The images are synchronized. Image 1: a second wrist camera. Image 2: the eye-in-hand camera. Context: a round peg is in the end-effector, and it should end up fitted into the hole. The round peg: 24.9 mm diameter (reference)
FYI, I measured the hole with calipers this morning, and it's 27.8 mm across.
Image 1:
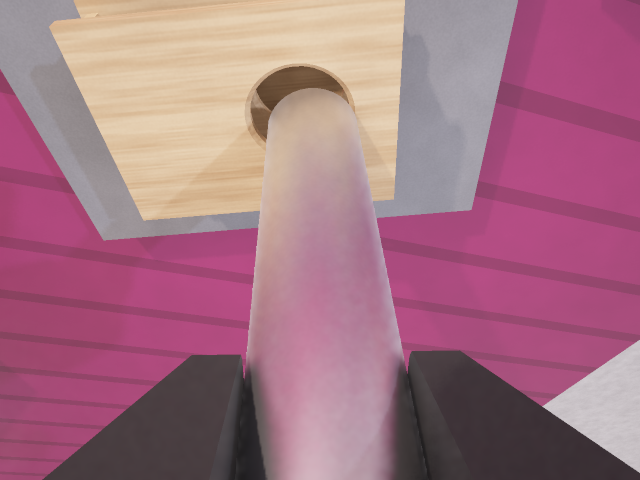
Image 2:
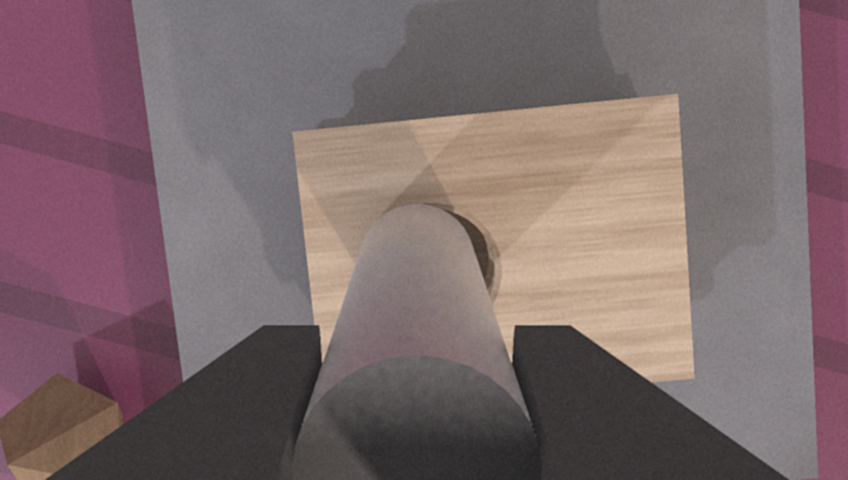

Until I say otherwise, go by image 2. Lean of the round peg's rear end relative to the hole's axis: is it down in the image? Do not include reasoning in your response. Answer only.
yes
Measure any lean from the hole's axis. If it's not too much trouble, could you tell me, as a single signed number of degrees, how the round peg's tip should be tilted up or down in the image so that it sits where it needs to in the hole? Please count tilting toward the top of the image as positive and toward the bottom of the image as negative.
-3°
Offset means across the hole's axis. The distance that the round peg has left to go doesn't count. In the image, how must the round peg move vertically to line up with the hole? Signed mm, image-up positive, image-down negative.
-2.9 mm
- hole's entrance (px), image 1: (300, 116)
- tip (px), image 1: (312, 130)
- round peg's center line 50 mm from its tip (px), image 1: (319, 258)
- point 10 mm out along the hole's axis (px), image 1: (300, 137)
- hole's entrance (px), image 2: (432, 272)
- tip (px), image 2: (417, 260)
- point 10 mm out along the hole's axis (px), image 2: (433, 279)
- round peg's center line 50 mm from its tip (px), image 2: (417, 322)
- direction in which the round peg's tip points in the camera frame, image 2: [0.00, -0.19, 0.98]
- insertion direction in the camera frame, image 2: [0.00, -0.13, 0.99]
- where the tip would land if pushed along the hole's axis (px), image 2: (417, 259)
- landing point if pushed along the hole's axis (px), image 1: (312, 125)
